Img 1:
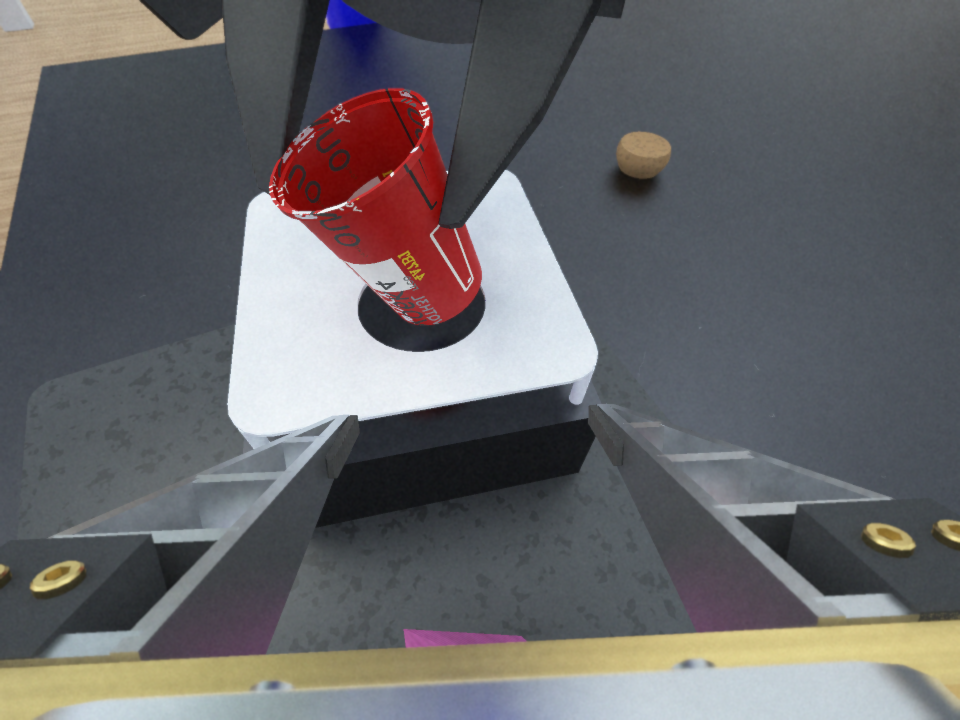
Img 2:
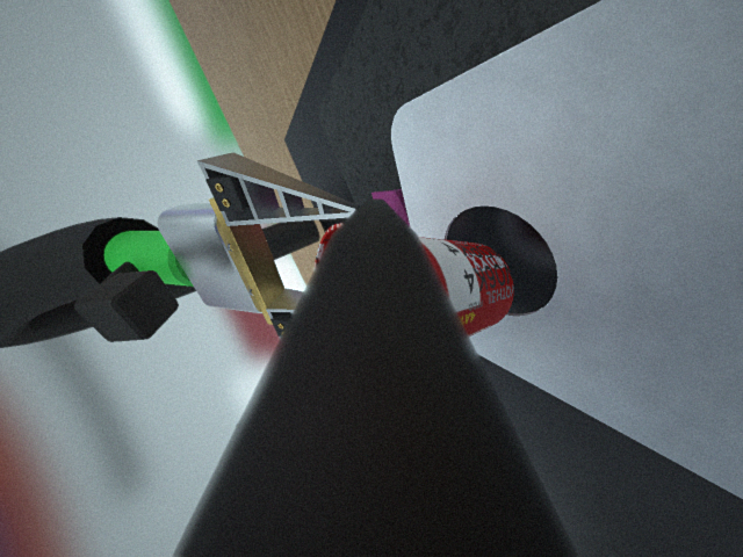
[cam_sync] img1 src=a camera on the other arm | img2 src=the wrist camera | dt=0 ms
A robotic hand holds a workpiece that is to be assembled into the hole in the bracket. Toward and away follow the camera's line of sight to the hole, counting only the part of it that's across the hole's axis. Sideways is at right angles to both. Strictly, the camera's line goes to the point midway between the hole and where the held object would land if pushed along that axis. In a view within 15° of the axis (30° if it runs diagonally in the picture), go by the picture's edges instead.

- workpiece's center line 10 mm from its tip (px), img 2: [454, 288]
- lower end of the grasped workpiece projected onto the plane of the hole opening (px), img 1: [438, 303]
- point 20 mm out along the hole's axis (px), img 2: [455, 287]
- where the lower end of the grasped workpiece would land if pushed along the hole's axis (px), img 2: [486, 274]
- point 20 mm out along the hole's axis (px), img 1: [417, 258]
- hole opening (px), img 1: [421, 301]
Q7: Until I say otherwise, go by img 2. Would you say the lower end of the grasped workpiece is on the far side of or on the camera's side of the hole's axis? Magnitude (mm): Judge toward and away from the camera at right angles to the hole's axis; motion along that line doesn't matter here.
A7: far side, 5.5 mm
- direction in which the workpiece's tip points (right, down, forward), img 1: [0.33, 0.49, 0.81]
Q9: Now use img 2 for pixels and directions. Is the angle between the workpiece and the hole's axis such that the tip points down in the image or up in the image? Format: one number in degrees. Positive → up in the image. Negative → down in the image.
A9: -16
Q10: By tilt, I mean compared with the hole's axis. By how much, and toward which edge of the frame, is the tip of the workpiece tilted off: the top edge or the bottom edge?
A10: 16° toward the bottom edge
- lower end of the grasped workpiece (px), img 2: [471, 285]
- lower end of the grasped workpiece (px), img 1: [437, 285]
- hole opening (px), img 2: [490, 263]
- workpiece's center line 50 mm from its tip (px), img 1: [359, 166]
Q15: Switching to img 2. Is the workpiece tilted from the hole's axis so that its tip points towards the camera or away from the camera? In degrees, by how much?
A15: away, 14°
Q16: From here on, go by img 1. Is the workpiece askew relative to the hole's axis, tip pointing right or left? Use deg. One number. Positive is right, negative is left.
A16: 21
